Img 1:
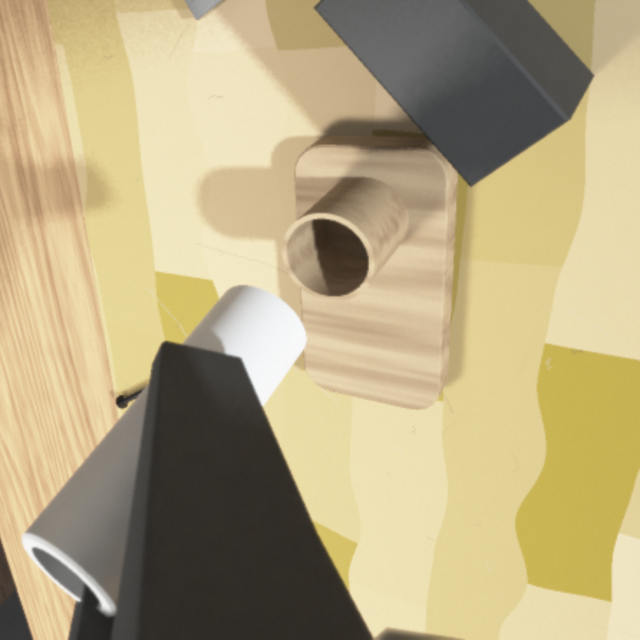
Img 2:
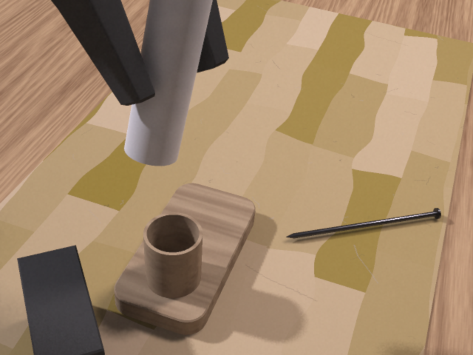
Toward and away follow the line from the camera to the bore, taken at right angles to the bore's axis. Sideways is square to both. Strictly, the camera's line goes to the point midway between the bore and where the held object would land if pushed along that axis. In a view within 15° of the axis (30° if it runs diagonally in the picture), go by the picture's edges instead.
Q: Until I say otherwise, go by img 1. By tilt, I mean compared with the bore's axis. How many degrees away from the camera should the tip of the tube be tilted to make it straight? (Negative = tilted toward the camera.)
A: 15°
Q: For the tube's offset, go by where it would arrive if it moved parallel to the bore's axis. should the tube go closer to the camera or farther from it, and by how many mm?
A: farther from the camera, 8.1 mm
